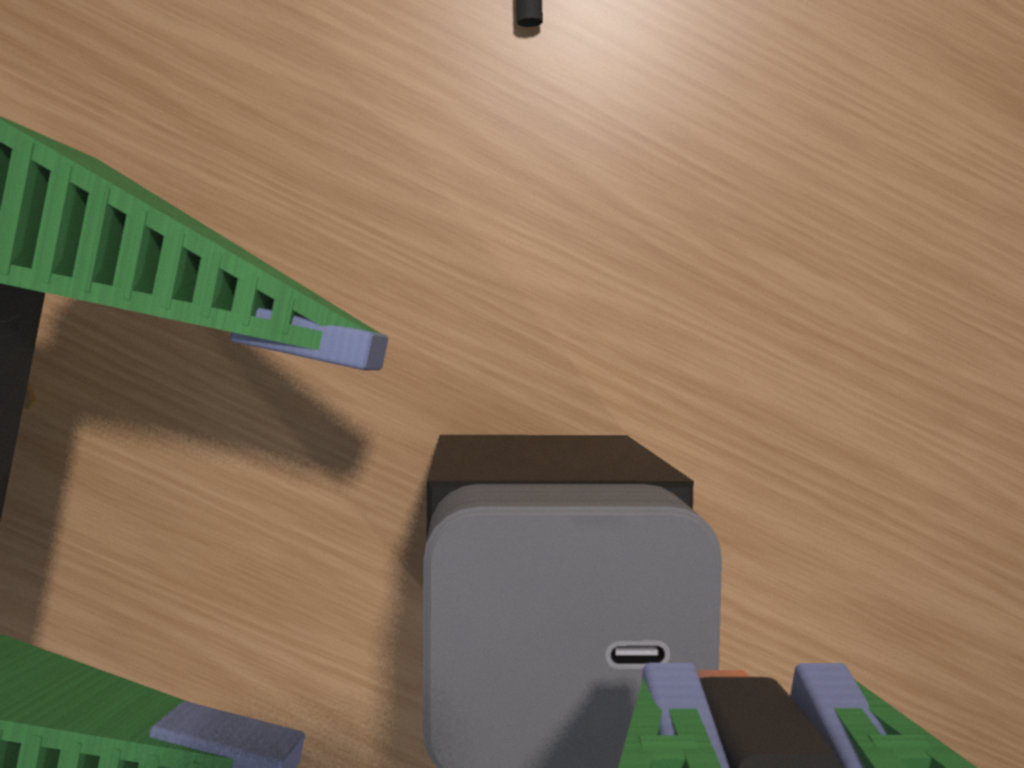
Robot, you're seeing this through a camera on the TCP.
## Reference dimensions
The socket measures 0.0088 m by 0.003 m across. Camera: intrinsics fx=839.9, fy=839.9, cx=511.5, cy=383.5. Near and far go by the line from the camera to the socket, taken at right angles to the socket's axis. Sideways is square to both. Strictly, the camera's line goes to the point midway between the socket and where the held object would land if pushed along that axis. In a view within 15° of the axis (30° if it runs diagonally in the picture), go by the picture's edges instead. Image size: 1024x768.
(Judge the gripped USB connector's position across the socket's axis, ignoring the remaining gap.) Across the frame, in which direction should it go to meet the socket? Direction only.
left

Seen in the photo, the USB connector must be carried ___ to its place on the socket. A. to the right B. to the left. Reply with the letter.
B
